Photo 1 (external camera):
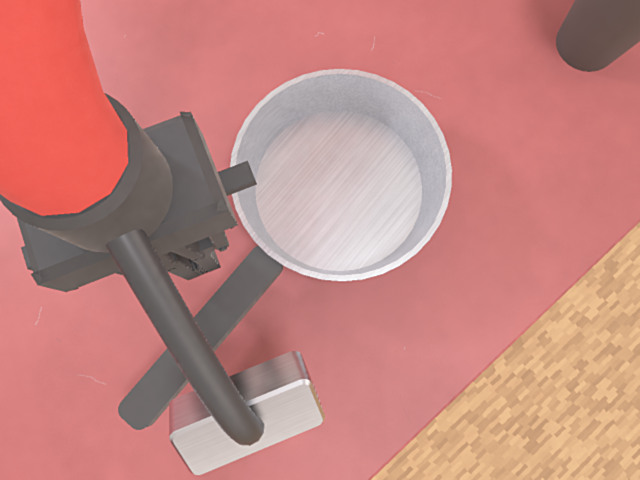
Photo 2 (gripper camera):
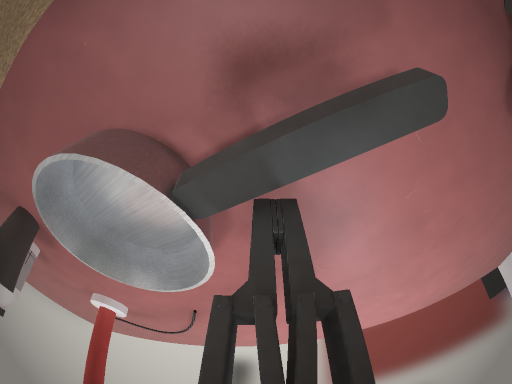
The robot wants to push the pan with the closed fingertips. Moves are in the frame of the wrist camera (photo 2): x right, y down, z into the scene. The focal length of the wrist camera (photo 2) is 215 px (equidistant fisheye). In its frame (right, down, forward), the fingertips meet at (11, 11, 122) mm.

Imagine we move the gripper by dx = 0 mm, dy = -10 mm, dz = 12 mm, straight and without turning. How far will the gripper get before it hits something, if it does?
All the way
